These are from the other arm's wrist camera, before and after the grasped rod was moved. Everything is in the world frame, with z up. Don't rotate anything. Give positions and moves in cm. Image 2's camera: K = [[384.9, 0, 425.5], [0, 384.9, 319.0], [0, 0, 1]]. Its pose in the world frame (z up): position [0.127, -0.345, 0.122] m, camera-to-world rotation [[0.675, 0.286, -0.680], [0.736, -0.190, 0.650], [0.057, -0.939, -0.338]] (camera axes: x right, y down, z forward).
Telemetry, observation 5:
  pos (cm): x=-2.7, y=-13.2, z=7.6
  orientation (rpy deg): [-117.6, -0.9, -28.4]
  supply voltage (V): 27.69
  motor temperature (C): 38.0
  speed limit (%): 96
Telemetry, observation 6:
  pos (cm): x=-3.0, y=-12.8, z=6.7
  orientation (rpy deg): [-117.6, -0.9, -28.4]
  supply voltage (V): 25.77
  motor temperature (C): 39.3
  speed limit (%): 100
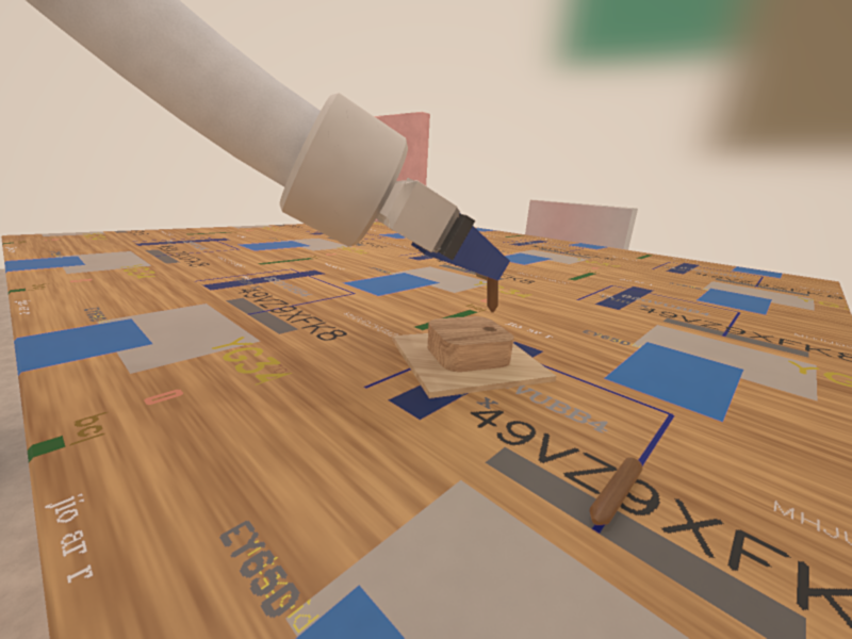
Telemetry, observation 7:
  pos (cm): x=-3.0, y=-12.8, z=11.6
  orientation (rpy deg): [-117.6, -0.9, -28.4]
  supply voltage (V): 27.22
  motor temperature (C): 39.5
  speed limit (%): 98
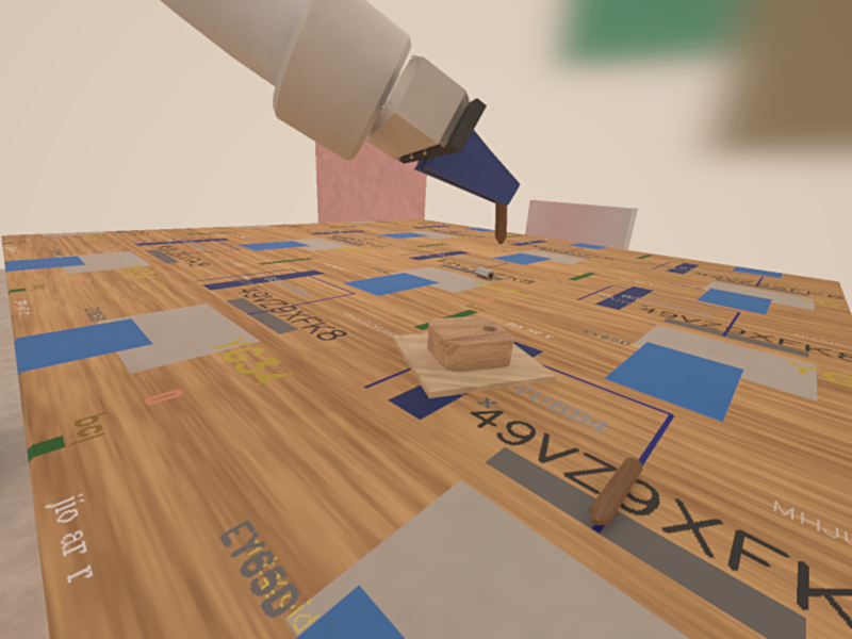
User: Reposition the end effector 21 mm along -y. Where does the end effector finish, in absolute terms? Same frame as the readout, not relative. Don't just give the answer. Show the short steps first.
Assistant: Now at x=-3.0, y=-12.8, z=11.6
Move by x=0.0, y=-2.1, z=0.0
x: -3.0 + 0.0 = -3.0
y: -12.8 - 2.1 = -14.9
z: 11.6 + 0.0 = 11.6
Final answer: x=-3.0, y=-14.9, z=11.6
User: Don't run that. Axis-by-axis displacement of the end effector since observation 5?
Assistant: x=-0.3, y=0.4, z=4.0
